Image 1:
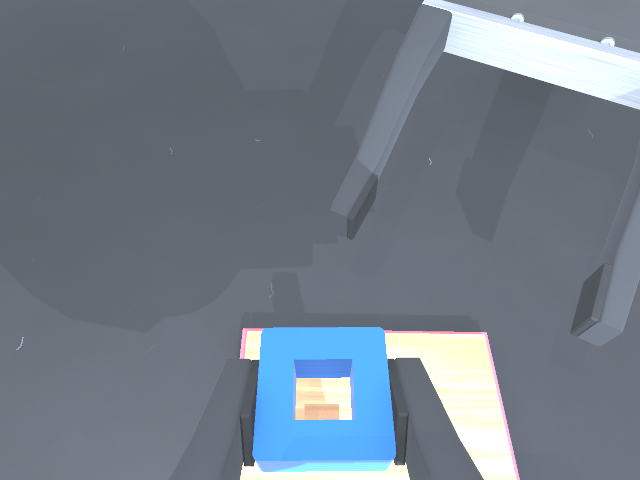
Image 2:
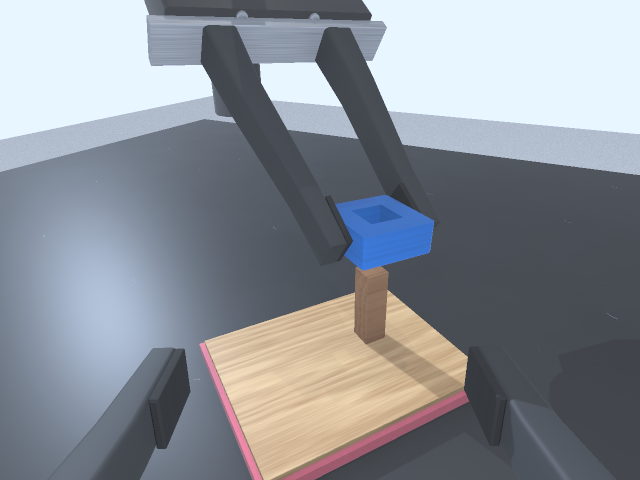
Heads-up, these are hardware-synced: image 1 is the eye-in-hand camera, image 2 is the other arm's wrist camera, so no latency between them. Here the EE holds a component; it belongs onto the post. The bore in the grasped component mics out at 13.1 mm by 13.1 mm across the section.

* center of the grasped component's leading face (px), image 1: (323, 405)
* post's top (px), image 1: (321, 421)
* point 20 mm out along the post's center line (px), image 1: (325, 397)
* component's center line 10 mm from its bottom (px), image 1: (323, 391)
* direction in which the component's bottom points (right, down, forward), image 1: [0.00, 0.59, 0.81]
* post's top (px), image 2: (371, 269)
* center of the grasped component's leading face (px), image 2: (374, 244)
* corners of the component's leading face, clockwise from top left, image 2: (320, 236), (383, 222), (431, 252), (362, 271)
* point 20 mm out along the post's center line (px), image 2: (373, 221)
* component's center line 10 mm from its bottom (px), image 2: (376, 218)
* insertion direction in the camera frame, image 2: [0.02, 0.89, 0.45]
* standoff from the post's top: 11.2 mm
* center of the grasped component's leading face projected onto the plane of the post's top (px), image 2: (373, 270)
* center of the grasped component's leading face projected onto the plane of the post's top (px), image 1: (321, 418)
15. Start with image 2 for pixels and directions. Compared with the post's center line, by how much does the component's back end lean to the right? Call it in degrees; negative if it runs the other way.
1.9
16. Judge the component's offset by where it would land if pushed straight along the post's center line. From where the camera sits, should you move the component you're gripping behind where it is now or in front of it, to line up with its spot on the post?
Behind
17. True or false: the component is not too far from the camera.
True
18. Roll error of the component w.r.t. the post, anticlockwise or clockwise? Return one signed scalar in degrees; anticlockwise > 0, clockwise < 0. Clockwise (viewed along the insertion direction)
0.5
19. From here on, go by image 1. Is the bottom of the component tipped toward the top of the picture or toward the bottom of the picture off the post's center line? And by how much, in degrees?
0.3° down
